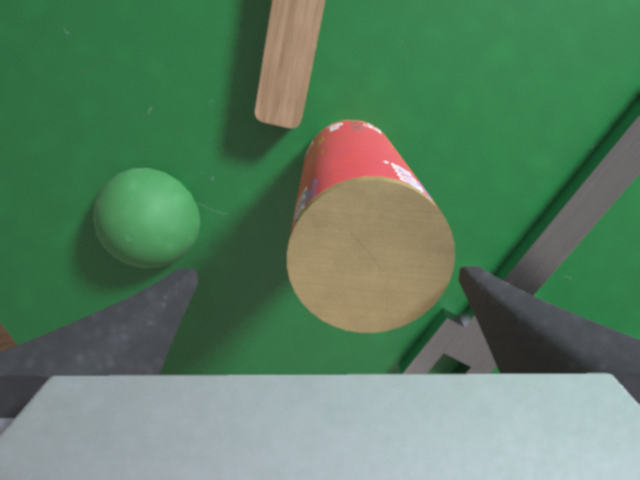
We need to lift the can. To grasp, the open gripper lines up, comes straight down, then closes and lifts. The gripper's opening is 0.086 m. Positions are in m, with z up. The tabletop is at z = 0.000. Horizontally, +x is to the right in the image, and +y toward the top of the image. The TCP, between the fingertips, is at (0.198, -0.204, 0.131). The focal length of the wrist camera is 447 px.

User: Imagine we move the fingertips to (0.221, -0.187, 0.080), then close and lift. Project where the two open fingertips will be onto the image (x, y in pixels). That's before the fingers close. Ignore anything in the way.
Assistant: (279, 183) and (484, 181)

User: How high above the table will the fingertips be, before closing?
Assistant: 0.080 m

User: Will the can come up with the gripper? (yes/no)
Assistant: yes
